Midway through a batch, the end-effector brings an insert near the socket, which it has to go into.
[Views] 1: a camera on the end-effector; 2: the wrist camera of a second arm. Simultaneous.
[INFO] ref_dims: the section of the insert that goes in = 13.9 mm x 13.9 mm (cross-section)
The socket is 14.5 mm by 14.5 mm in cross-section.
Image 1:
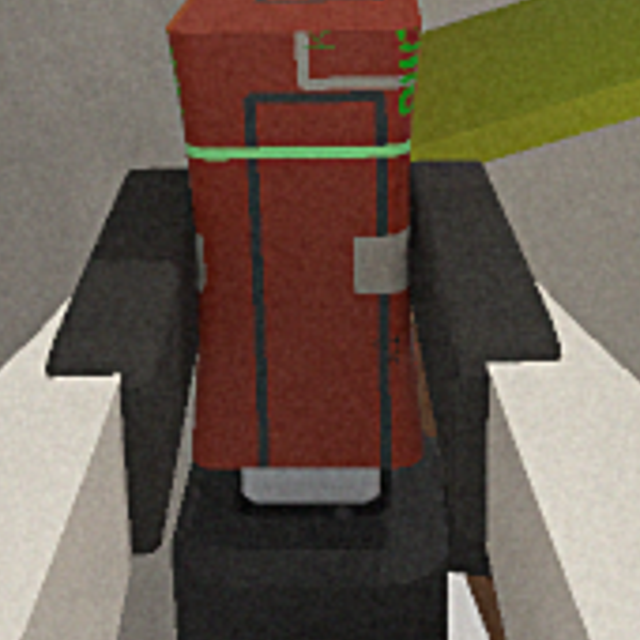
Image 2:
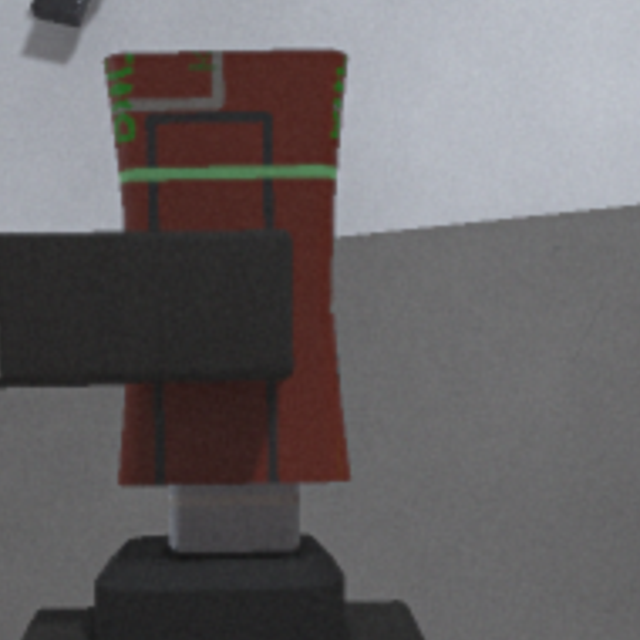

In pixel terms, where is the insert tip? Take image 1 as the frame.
[314, 462]
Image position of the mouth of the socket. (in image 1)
[315, 467]
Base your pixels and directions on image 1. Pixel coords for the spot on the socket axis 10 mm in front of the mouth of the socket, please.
[313, 382]
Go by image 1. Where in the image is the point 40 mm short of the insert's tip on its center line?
[302, 98]
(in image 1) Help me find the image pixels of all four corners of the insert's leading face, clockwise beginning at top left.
[257, 427], [376, 426], [377, 501], [245, 502]
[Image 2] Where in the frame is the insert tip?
[235, 542]
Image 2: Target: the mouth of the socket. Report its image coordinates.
[234, 547]
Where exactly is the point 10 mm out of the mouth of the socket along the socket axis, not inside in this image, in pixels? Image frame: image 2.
[232, 458]
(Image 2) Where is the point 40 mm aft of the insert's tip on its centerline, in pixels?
[227, 177]
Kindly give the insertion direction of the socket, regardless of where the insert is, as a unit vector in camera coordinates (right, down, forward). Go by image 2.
[0.02, 0.99, 0.11]
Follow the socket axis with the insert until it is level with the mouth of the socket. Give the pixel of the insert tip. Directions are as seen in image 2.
[235, 547]
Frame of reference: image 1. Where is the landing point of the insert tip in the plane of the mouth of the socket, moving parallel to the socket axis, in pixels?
[314, 466]
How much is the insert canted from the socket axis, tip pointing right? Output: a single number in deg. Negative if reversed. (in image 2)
0
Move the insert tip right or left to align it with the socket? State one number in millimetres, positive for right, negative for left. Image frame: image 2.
-0.2
